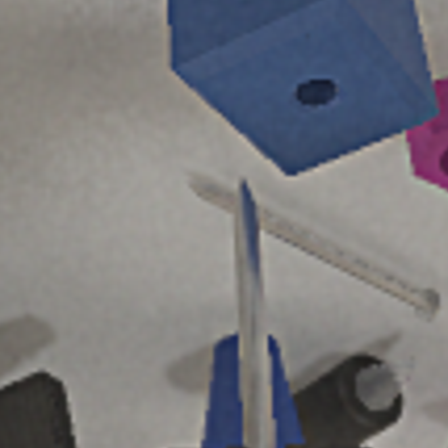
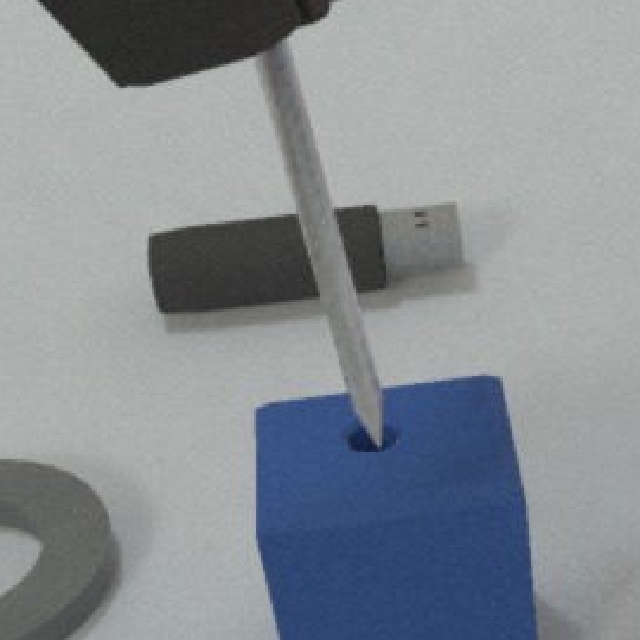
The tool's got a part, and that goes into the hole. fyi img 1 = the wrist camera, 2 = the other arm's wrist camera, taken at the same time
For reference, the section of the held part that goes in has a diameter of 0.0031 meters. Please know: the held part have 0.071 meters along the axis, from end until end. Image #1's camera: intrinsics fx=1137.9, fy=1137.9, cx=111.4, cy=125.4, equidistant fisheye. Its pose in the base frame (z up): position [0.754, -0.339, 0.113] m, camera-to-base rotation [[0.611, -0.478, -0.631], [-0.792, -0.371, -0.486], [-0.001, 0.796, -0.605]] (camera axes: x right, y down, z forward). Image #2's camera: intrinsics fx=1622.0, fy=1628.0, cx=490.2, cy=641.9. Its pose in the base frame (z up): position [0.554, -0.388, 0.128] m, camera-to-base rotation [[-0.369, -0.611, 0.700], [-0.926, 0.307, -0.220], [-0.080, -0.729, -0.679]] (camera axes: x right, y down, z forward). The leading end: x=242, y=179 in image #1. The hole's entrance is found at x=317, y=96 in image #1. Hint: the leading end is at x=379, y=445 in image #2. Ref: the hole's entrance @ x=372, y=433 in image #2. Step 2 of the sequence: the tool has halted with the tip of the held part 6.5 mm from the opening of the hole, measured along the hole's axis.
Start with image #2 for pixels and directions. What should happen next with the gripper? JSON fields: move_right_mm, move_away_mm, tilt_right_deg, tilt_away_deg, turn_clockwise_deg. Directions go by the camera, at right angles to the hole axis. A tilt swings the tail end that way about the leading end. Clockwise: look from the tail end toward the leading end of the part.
{"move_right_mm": -0.5, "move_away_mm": 11.3, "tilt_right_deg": 5, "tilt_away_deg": -3, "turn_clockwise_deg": 0}
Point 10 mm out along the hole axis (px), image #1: x=326, y=166
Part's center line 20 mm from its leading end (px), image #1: x=252, y=321
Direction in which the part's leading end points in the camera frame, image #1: [0.02, -0.73, 0.69]
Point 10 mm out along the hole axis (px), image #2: x=359, y=350
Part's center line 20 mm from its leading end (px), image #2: x=327, y=256
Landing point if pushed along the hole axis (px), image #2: x=387, y=499
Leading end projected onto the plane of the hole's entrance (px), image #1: x=239, y=135
